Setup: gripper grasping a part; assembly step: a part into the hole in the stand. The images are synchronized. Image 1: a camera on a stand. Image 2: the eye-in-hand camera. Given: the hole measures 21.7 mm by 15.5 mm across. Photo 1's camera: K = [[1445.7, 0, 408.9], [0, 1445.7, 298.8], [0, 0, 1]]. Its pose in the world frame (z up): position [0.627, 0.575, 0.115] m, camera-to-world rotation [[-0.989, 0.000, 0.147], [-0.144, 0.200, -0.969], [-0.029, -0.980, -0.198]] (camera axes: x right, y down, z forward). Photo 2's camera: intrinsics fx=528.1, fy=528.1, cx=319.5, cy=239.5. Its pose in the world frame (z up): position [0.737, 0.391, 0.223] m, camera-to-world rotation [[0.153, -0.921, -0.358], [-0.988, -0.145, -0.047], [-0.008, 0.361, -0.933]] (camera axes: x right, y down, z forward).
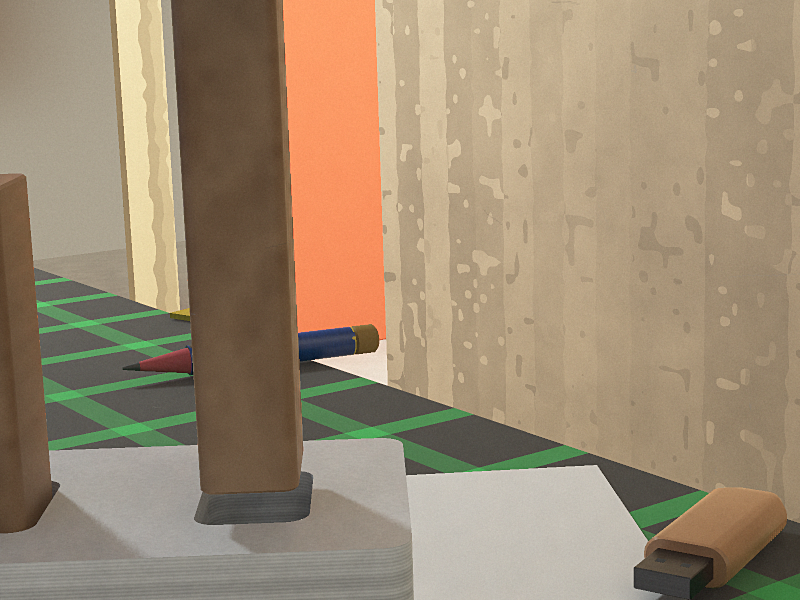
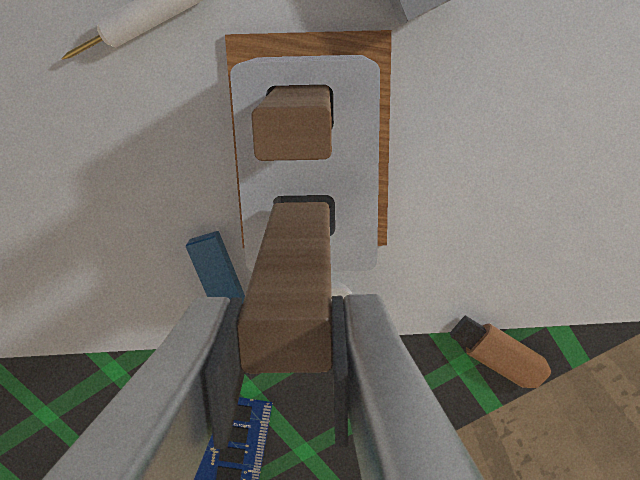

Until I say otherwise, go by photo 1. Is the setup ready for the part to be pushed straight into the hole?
Yes. It's lined up and straight, so push it straight in.

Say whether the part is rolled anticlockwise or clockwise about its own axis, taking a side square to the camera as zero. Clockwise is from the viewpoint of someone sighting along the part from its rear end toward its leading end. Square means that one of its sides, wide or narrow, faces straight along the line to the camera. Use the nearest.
Clockwise

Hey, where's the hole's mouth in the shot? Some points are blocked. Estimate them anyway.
[256, 496]

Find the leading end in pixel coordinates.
[254, 471]

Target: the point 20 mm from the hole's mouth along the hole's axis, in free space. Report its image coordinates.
[248, 356]

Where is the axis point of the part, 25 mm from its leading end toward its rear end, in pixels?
[244, 293]

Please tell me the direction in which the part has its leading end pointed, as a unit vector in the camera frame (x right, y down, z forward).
[0.03, 0.98, 0.20]

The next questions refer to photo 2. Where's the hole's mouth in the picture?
[304, 216]

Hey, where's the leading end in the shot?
[301, 220]

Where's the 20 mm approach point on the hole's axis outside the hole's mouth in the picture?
[301, 237]

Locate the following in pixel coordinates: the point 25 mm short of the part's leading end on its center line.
[297, 247]

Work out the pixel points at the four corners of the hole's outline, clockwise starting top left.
[271, 195], [334, 194], [335, 236], [274, 238]

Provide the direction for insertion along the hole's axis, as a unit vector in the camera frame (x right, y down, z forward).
[0.01, -0.36, 0.93]

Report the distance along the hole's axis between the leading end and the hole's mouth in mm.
3.9 mm

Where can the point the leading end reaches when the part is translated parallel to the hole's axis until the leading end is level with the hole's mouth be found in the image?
[301, 216]

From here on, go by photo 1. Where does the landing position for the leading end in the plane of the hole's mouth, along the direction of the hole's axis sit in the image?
[255, 498]

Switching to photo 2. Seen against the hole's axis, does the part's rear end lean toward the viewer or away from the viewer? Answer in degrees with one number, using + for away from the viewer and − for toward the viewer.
0
